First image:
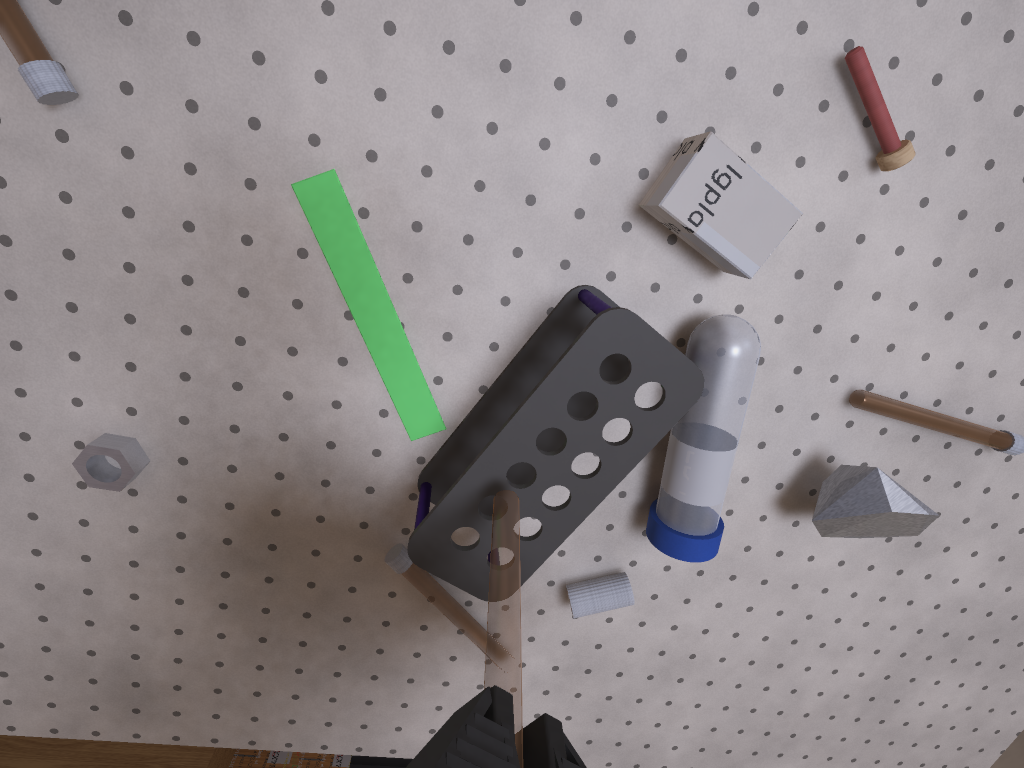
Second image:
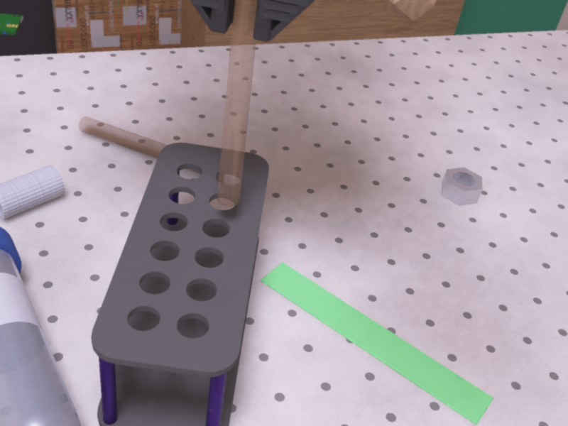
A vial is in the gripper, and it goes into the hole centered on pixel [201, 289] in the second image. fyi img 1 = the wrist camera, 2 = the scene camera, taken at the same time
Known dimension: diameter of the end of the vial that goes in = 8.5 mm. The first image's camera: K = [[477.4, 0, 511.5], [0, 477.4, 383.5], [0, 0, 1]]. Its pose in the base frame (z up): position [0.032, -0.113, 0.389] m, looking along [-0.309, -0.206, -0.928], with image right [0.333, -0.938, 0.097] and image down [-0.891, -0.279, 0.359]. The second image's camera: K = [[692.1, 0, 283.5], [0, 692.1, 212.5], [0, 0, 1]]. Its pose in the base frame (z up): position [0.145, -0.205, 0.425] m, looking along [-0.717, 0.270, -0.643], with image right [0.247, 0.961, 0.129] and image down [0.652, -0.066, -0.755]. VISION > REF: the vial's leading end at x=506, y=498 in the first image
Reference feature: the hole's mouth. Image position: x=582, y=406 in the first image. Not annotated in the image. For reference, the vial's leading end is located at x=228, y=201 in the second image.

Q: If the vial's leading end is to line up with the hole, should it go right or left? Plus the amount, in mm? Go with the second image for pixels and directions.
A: Left, 6.7 mm
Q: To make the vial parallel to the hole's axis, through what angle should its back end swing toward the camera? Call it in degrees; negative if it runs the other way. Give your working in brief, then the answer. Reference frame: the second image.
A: If it were straight, the vial would be seen about 50° from end-on
It's seen about 61° from end-on
Its back end leans 61 - 50 = 11° away from the camera, so its tip points toward the camera
Answer: +11
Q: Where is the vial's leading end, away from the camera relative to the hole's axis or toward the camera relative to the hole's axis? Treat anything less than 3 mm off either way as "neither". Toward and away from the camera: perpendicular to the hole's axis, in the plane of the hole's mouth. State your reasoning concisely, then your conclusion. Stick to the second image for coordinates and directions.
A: The second image: tip at x=228, y=201, hole at x=201, y=289
The first image: tip at x=506, y=498, hole at x=582, y=406
Let g be the gap along the axis, d the offset away from the second image's camera, and s the offset to the right in the second image
s ≈ 6.7 mm
In the second image it looks 33.7 mm out along the axis: 0.68 g + 0.73 d - 0.01 s = 33.7
In the first image it looks -36.8 mm across the axis (right is positive): -0.89 d - 0.45 s = -36.8
Solving: g = 8.9 mm, d = 38.0 mm
Answer: Away
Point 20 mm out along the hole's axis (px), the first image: x=598, y=433
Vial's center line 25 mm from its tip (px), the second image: x=233, y=141
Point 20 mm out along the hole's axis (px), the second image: x=204, y=247
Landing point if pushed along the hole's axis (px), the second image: x=226, y=219
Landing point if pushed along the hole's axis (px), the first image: x=504, y=483
